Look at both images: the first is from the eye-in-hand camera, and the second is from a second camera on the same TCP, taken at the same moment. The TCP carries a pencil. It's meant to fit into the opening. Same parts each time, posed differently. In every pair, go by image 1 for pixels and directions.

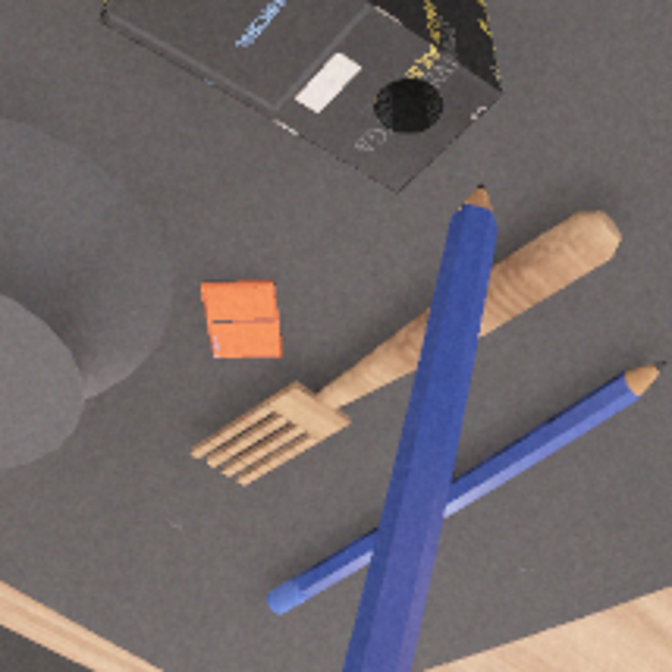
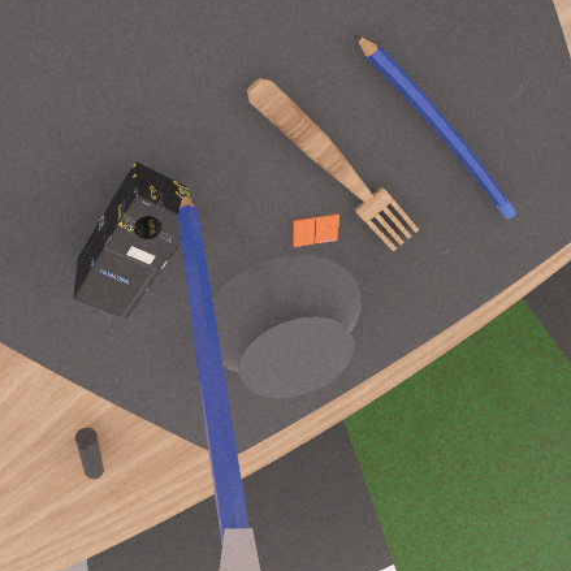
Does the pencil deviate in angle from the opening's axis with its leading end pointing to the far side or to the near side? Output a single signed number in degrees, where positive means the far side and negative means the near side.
3

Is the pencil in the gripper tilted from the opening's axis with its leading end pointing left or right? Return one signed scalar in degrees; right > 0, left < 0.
12

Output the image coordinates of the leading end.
[481, 184]

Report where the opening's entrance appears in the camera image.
[408, 106]

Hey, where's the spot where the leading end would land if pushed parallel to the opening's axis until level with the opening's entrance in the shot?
[481, 184]

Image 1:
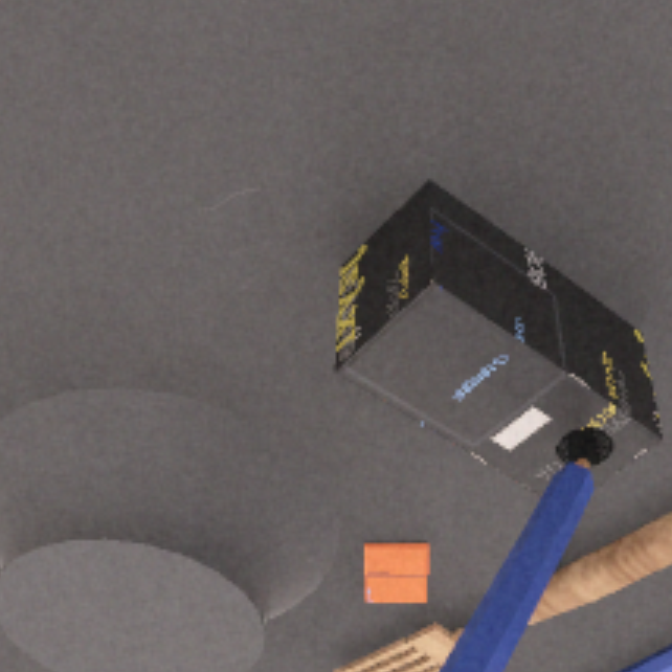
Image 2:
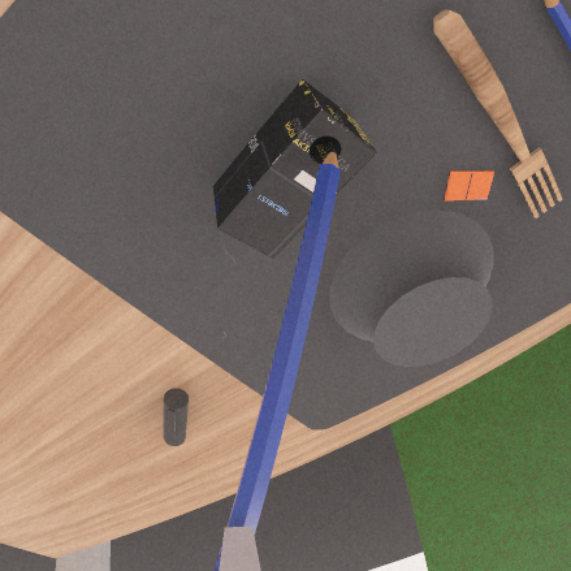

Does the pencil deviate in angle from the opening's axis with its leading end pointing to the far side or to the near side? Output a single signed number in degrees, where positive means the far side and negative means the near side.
26

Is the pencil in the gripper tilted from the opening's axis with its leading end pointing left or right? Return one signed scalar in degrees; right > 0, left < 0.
15

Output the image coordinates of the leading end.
[586, 459]

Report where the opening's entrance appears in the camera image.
[585, 448]

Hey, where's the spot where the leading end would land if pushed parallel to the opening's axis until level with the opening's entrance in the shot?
[586, 458]

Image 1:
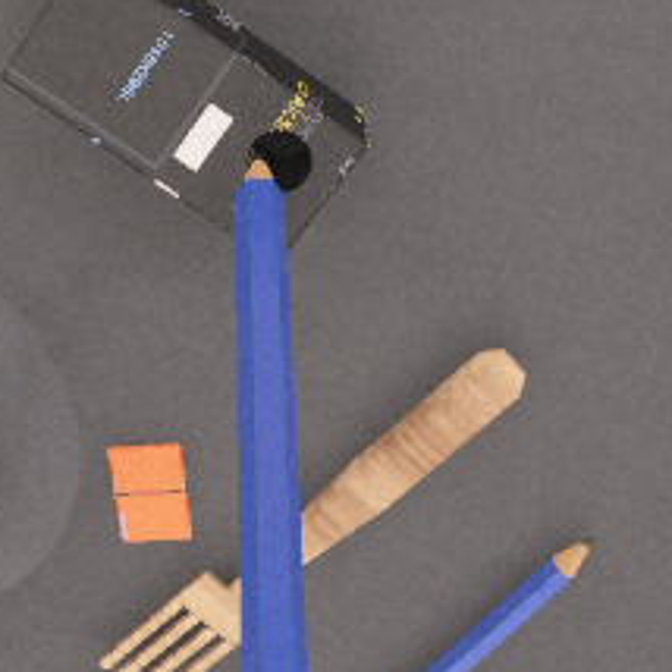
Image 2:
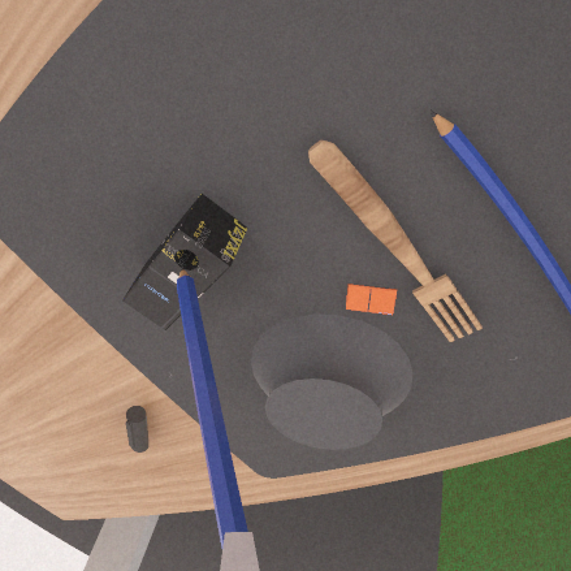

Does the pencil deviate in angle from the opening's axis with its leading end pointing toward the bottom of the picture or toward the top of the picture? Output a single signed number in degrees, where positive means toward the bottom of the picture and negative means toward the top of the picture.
-26

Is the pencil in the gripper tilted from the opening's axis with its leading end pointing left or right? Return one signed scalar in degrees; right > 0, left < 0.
-5

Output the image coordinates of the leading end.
[257, 155]

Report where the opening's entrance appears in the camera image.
[279, 161]

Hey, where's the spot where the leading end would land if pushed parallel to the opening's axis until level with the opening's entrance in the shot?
[258, 153]
